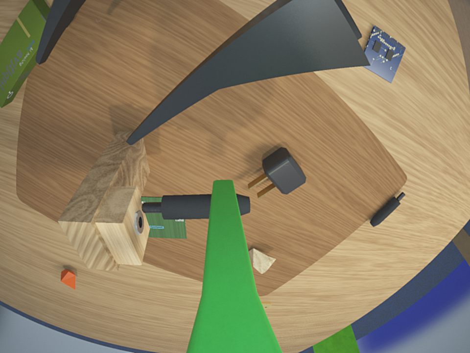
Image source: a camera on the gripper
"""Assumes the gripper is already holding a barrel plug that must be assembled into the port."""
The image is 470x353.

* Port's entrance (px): [140, 222]
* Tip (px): [142, 207]
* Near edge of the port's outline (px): [138, 222]
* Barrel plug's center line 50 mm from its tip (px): [244, 204]
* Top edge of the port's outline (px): [140, 216]
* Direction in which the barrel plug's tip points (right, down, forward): [-1.00, 0.03, -0.07]
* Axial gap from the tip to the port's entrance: 1.4 mm
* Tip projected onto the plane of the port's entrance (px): [140, 207]
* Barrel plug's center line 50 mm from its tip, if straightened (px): [244, 204]
